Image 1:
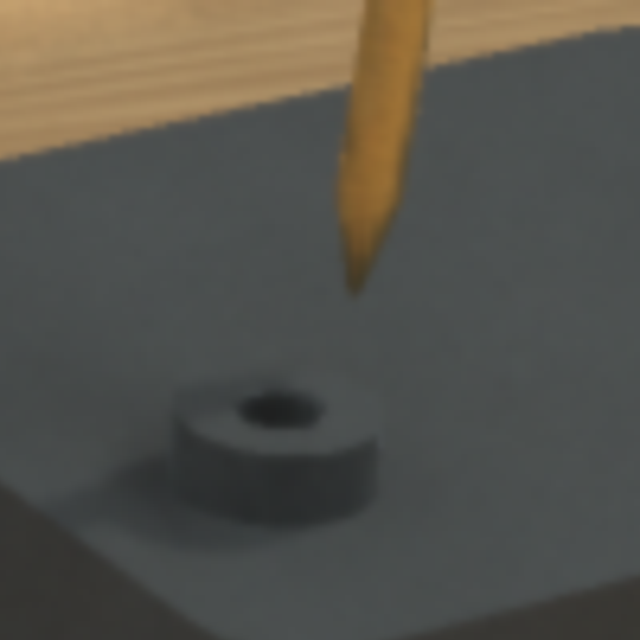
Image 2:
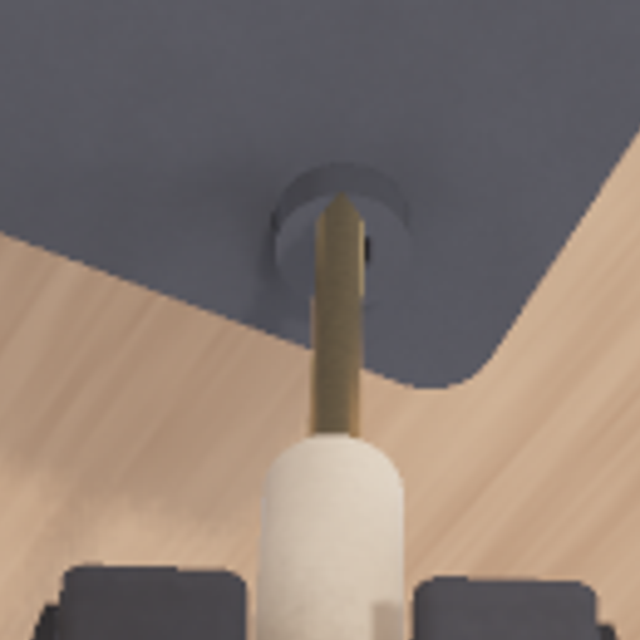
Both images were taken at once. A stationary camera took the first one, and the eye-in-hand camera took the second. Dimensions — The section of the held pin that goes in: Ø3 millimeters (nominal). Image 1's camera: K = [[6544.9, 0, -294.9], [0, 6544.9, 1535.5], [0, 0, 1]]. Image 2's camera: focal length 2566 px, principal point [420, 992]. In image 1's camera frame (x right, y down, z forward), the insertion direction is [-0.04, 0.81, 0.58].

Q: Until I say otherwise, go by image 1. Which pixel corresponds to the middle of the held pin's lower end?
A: [353, 297]
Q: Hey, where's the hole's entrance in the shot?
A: [279, 408]
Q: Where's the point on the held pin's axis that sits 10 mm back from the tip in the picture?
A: [388, 71]
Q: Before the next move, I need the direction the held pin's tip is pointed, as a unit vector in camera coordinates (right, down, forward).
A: [-0.11, 0.89, 0.44]
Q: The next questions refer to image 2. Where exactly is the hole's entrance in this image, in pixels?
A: [343, 252]
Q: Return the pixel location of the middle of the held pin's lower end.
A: [341, 194]
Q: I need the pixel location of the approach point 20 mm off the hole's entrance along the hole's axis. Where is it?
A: [349, 453]
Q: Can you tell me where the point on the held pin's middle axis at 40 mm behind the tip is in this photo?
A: [331, 540]
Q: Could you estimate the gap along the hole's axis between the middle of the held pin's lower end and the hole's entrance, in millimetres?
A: 2.7 mm
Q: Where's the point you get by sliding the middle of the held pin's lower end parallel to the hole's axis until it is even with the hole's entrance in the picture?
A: [340, 168]
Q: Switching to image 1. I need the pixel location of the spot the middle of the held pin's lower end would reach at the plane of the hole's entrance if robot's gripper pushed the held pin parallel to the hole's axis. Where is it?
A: [347, 355]
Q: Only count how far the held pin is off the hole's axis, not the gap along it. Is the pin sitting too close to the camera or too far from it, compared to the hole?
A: Too far
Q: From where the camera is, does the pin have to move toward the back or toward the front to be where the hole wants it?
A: front
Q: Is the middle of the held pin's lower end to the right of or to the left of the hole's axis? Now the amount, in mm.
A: Right, 2.7 mm
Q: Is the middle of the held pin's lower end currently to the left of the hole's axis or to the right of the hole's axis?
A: Right
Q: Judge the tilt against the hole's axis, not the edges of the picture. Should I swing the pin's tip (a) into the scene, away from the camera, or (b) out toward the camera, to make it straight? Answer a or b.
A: a
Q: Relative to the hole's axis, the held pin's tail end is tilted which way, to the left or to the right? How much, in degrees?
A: Right, 3°
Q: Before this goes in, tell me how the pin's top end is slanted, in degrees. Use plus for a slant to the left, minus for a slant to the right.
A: -3°
